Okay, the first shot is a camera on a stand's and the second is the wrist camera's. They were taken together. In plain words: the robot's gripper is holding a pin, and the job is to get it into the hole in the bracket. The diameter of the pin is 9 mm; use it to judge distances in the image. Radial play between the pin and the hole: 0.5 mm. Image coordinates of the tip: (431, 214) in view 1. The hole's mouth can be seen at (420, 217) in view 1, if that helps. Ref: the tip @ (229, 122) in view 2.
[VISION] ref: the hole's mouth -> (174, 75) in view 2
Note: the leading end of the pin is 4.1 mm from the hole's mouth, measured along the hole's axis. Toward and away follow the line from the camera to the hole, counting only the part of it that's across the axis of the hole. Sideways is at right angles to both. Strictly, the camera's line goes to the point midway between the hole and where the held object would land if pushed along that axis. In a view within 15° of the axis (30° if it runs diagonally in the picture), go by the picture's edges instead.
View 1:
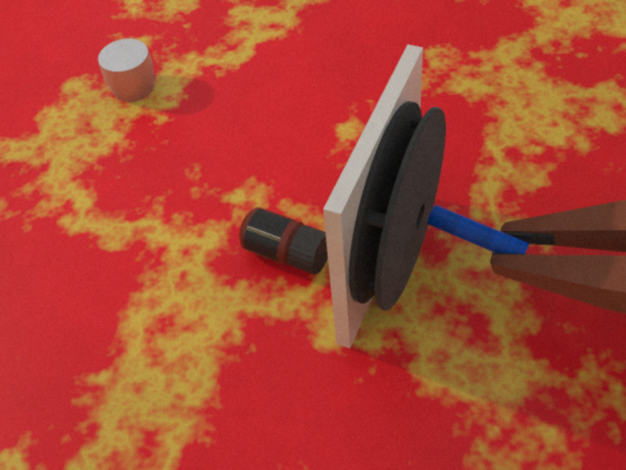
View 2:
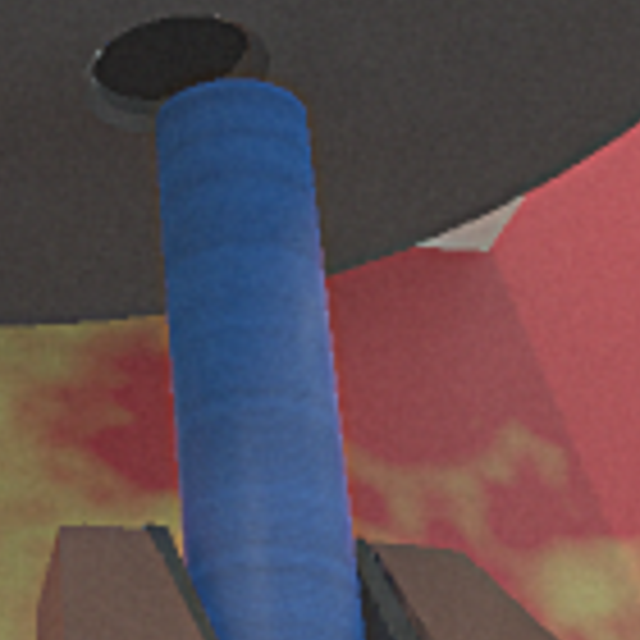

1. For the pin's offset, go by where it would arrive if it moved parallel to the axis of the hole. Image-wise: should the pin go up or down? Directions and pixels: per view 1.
Down
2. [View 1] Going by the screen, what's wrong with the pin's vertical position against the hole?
It's high
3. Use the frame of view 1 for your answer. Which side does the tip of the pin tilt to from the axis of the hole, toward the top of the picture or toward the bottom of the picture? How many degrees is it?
8° up
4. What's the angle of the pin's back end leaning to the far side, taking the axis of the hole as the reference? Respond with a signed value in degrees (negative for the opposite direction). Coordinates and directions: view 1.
0
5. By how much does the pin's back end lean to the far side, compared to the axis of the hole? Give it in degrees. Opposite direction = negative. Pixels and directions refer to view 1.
0
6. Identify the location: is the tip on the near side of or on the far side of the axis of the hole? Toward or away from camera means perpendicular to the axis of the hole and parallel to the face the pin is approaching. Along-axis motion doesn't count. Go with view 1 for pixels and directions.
Far side
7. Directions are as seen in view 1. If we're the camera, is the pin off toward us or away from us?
away from us
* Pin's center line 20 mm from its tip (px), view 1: (476, 233)
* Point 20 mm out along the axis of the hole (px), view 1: (466, 229)
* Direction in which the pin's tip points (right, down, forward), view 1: [-0.88, -0.39, 0.28]
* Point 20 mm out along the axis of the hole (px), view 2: (240, 325)
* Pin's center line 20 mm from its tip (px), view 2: (253, 393)
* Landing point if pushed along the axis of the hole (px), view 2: (216, 74)
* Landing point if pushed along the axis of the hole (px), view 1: (422, 211)
